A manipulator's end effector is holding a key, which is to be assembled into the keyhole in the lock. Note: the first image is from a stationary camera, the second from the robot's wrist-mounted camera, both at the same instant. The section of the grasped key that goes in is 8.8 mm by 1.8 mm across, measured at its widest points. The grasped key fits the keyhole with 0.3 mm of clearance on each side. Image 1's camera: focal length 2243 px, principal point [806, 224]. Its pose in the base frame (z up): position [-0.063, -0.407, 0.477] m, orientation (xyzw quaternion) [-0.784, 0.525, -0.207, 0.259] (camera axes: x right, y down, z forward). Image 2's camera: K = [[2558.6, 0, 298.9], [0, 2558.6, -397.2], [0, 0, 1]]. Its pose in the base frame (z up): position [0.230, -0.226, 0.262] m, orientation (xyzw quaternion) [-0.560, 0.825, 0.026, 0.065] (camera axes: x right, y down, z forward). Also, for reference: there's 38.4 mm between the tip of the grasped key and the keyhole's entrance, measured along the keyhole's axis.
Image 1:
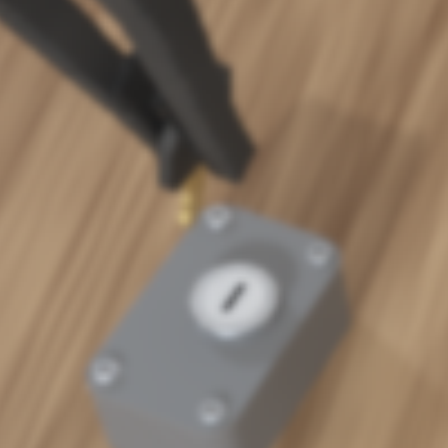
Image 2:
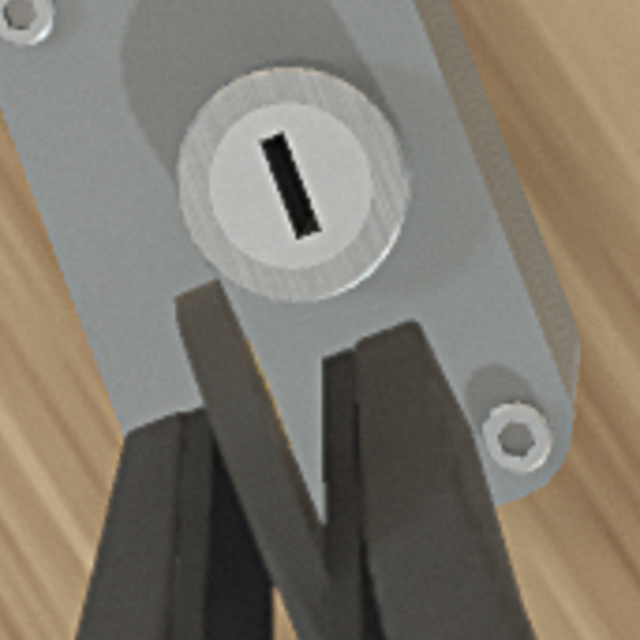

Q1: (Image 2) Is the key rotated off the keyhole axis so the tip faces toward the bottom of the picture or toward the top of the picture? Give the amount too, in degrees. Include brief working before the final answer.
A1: Tip at [258, 391]
50 mm back along its center line: [294, 561]
If it were straight, that would be at [121, 638]
The difference has a component of 78.5 px toward the top of the picture
At about 18.21 px/mm, that's 78.5 / 18.21 = 4.3 mm
Its rear end leans asin(4.3 / 50) = 5° that way, so its tip points toward the bottom of the picture
Answer: 5° down
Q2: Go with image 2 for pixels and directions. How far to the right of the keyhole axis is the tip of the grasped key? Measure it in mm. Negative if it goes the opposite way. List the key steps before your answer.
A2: Tip at [258, 391], keyhole at [290, 185]
Gap along the axis ≈ 38.4 mm
Pushed straight in, it lands at [323, 273]
Its miss has a component of 32.8 px to the right
Scale that way ≈ 11.03 px/mm
Offset = 32.8 / 11.03 = 3.0 mm
Answer: 3.0
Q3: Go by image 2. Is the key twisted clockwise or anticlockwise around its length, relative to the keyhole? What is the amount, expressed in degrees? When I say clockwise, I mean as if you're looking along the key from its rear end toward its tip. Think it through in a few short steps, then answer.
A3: Across its tip, its midline runs from [246, 396] to [269, 386]
Matched to the keyhole, that would run from [246, 395] to [269, 386]
So it's rolled about 2° anticlockwise
Answer: 2° anticlockwise
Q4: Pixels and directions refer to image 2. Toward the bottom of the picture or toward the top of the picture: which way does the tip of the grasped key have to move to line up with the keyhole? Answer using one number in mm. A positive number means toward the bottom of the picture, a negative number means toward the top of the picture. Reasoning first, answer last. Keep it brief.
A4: Tip at [258, 391], keyhole at [290, 185]
Gap along the axis ≈ 38.4 mm
Pushed straight in, it lands at [323, 273]
Its miss has a component of 87.1 px toward the bottom of the picture
Scale that way ≈ 11.2 px/mm
Offset = 87.1 / 11.2 = 7.8 mm
Answer: -7.8
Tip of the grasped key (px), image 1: [190, 223]
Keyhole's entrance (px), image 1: [233, 297]
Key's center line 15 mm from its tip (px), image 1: [192, 186]
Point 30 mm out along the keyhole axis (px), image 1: [215, 220]
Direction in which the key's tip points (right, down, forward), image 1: [-0.25, 0.55, 0.80]
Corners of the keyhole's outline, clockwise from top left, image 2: [258, 140], [283, 131], [321, 230], [296, 240]
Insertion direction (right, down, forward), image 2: [0.14, 0.03, 0.99]
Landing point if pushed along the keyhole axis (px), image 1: [215, 322]
